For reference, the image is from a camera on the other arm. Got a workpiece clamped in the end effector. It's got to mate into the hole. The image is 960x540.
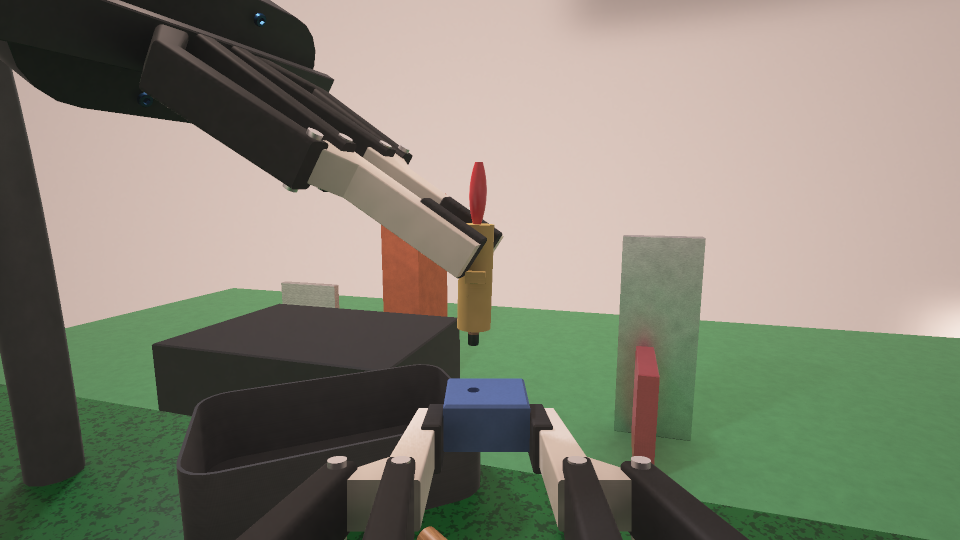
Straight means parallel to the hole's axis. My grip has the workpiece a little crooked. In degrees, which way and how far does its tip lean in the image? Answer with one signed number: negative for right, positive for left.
2°
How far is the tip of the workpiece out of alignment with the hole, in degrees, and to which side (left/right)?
2 degrees, left
